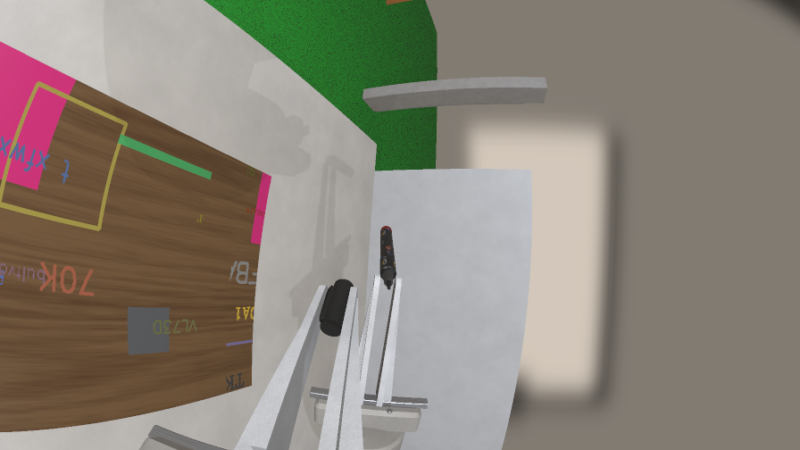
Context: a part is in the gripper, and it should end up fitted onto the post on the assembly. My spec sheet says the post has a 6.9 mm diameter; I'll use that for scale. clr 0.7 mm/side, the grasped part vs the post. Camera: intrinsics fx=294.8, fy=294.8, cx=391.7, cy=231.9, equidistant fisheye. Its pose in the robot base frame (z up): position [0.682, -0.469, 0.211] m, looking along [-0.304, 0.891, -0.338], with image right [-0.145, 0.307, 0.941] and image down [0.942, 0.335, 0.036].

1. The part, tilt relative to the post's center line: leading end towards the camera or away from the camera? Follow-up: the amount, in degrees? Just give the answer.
towards, 11°

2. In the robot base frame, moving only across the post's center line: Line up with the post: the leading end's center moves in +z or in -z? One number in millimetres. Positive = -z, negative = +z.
-24.7

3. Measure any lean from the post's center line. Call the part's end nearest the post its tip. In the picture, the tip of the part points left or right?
right

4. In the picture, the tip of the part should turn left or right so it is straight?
left

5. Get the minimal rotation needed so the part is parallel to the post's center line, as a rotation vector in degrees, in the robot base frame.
[-2, -6, -10]

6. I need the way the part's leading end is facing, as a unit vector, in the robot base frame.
[-0.70, 0.66, -0.27]

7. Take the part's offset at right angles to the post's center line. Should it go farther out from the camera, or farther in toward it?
Farther out from the camera, 1.1 mm.
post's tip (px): [388, 288]
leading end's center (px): [344, 286]
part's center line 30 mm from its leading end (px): [333, 321]
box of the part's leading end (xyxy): [334, 278, 354, 294]
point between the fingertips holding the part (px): [339, 292]
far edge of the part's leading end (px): [343, 294]
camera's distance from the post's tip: 18.4 cm
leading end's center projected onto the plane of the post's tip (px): [345, 282]
